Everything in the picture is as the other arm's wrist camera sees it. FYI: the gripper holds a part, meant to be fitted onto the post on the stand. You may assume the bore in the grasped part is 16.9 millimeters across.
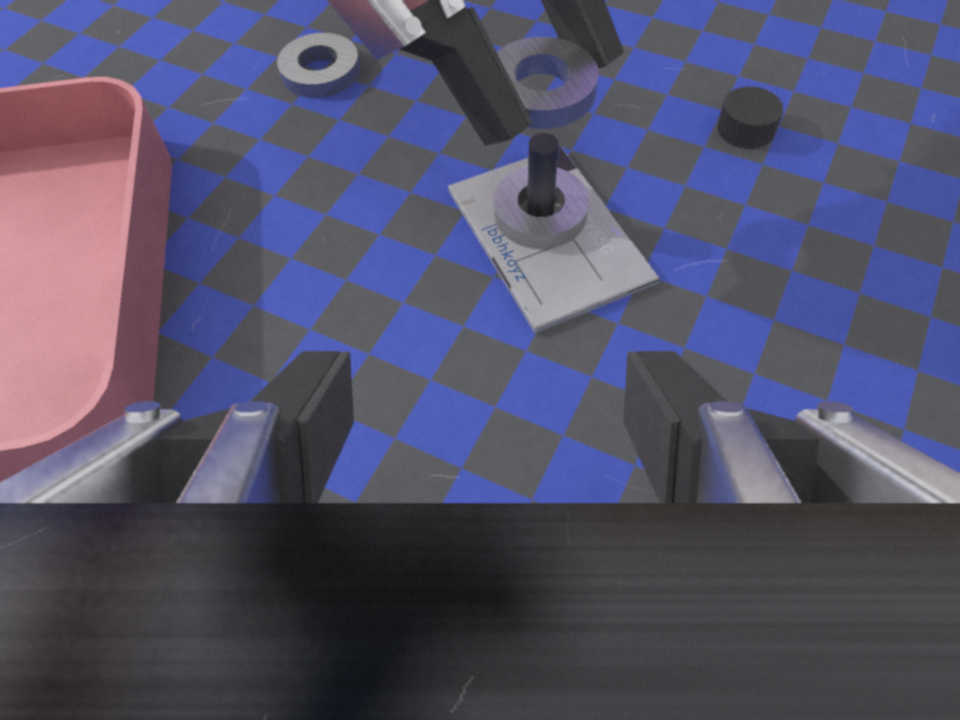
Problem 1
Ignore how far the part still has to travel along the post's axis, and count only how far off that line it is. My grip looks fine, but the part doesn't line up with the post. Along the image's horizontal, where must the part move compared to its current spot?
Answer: To the right of it.
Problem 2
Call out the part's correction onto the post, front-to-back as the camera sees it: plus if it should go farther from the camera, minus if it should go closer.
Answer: -3 mm
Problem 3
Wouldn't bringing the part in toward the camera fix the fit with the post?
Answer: Yes
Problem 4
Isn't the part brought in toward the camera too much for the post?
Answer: No
